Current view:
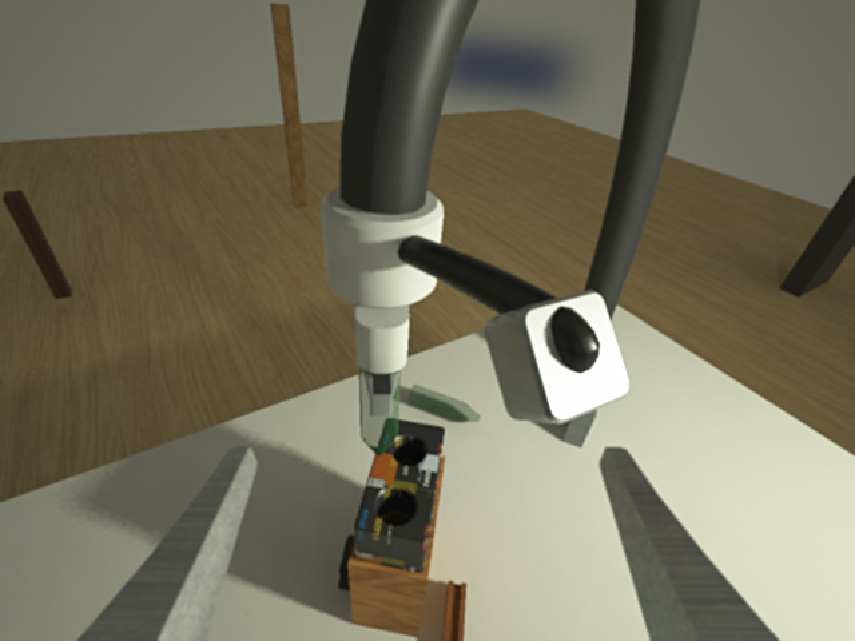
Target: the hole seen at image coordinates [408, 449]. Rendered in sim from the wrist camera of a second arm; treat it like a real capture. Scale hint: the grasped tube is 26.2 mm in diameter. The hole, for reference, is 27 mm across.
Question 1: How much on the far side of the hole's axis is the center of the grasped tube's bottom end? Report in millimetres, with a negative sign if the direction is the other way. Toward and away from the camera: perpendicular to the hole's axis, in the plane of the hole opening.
-4.6
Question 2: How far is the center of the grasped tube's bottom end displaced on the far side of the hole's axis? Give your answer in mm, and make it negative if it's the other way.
-4.6
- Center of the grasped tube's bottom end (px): [379, 452]
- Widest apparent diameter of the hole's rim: 36 px
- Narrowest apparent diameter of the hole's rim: 30 px
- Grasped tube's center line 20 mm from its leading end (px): [379, 435]
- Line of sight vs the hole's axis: 36.4°
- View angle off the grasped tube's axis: 36.1°
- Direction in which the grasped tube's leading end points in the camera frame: [-0.07, 0.80, 0.60]
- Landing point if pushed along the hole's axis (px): [379, 454]
